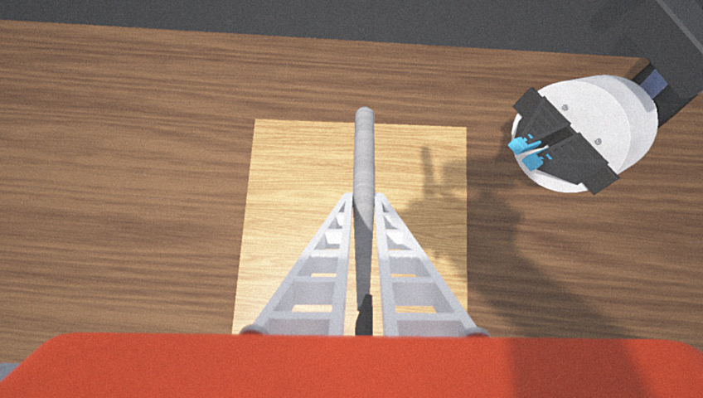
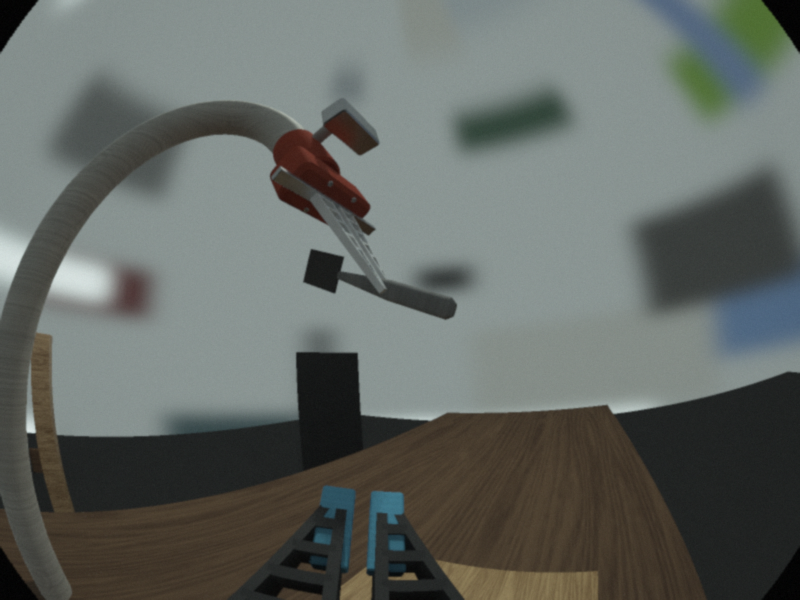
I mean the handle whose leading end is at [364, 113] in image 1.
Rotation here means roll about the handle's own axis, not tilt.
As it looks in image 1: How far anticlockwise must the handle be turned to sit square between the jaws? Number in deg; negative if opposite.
7

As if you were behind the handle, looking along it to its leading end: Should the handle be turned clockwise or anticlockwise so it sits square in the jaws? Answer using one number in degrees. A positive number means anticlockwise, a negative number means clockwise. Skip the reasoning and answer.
7

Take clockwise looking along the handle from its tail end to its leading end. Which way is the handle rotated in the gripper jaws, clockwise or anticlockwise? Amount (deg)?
Clockwise, 7°

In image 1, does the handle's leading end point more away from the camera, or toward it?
Away
